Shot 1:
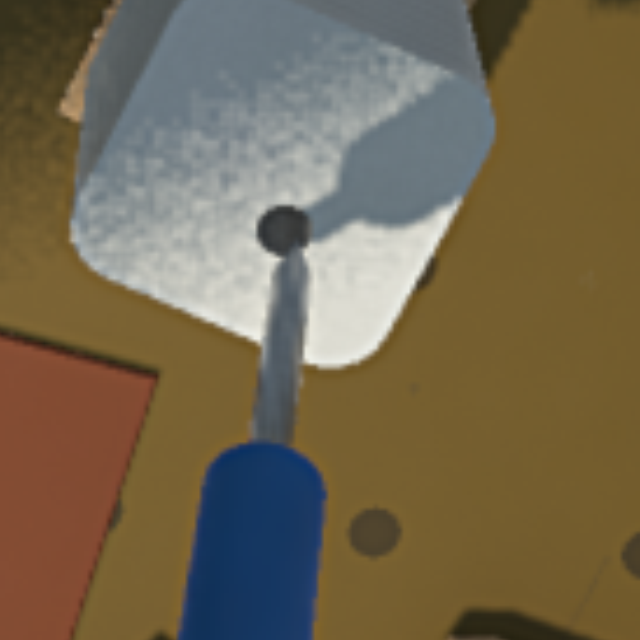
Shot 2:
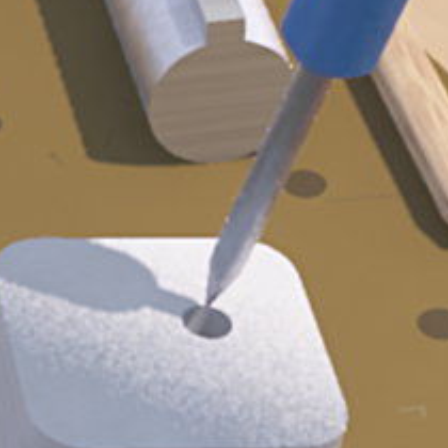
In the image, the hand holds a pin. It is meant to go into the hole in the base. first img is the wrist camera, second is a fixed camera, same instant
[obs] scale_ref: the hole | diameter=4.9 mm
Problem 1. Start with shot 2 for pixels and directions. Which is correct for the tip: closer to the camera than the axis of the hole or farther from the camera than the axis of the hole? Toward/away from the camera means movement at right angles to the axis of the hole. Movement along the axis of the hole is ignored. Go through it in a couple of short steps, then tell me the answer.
Shot 2: tip at (207, 304), hole at (207, 322)
Shot 1: tip at (296, 242), hole at (284, 230)
Let g be the gap along the axis, d the offset away from shot 2's camera, and s the offset to the right in shot 2
s ≈ -0.4 mm
In shot 2 it looks 1.6 mm out along the axis: 0.78 g + 0.63 d = 1.6
In shot 1 it looks 1.0 mm across the axis (right is positive): 0.64 d - 0.76 s = 1.0
Solving: g = 1.2 mm, d = 1.1 mm
Answer: farther

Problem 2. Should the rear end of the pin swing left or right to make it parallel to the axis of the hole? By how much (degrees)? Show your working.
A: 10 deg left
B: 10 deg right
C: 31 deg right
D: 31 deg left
Tip at (207, 304)
30 mm back along its center line: (322, 58)
If it were straight, that would be at (266, 45)
The difference has a component of 57.4 px right
At about 11.3 px/mm, that's 57.4 / 11.3 = 5.1 mm
Its rear end leans asin(5.1 / 30) = 10° that way, so its tip points left
Answer: A
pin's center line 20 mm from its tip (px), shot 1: (277, 391)
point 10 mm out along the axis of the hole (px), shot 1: (288, 287)
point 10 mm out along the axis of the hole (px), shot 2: (226, 239)
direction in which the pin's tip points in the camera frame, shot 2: [-0.33, 0.76, 0.56]
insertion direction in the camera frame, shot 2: [-0.16, 0.80, 0.58]
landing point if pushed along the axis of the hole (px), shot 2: (205, 314)
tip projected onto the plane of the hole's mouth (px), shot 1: (296, 236)

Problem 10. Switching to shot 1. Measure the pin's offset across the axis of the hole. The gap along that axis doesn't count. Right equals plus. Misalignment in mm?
0.9 mm

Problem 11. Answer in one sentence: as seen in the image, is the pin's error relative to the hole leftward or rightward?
Its error is rightward.
